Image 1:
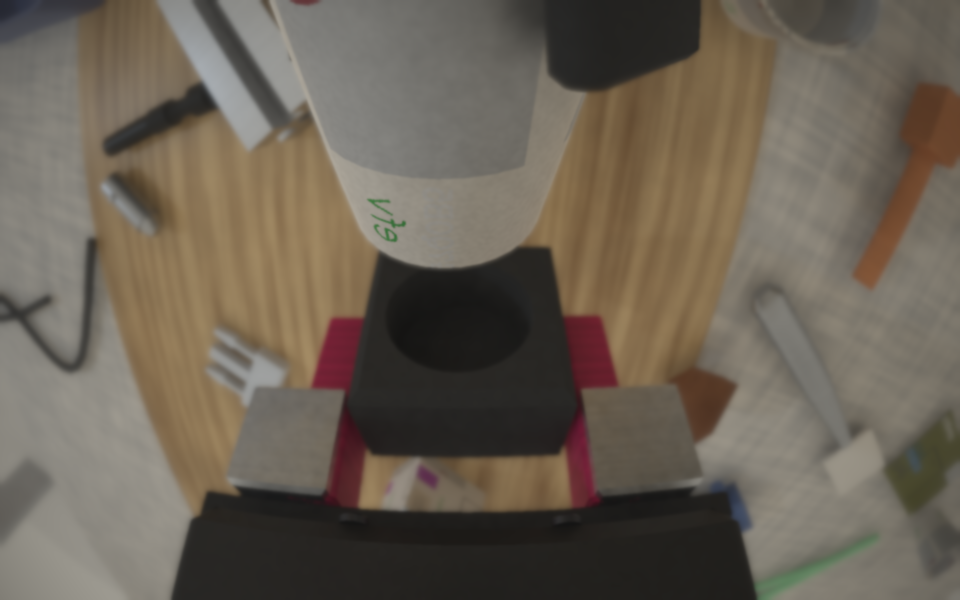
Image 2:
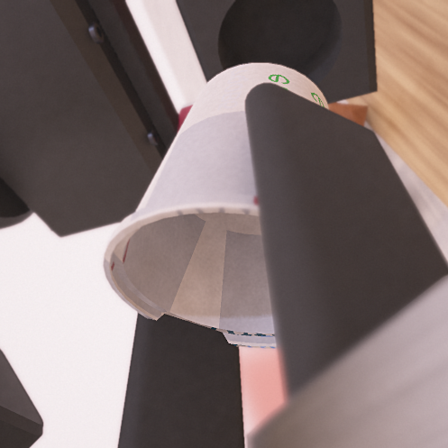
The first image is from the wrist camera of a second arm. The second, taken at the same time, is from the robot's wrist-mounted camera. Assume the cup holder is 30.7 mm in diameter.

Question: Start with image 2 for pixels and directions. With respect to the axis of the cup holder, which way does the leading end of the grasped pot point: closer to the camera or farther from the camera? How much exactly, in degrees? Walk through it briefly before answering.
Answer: If it were straight, the grasped pot would be seen about 36° from end-on
It's seen about 40° from end-on
Its back end leans 40 - 36 = 4° farther from the camera, so its leading end points closer to the camera
Answer: 4° closer
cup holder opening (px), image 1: [459, 310]
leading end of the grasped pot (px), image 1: [447, 197]
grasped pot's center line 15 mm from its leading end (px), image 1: [446, 111]
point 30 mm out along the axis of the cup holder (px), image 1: [452, 186]
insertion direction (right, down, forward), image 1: [0.01, 0.68, 0.73]
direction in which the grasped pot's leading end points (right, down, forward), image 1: [-0.03, 0.60, 0.80]
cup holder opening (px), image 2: [279, 45]
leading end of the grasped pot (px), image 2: [259, 125]
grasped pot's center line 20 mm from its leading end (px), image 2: [250, 198]
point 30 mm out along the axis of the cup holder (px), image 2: [285, 116]
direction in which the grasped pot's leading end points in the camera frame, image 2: [0.15, -0.81, 0.56]
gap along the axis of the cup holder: 31.6 mm
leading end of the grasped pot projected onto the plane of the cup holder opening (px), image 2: [257, 50]
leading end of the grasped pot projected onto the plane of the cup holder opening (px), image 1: [456, 330]
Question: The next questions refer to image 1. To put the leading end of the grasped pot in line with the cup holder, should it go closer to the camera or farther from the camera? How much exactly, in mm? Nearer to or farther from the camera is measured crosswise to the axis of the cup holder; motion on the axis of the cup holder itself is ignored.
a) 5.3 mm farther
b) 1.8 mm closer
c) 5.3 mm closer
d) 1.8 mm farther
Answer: a
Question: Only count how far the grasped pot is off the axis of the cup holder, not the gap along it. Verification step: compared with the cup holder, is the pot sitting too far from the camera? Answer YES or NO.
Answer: NO
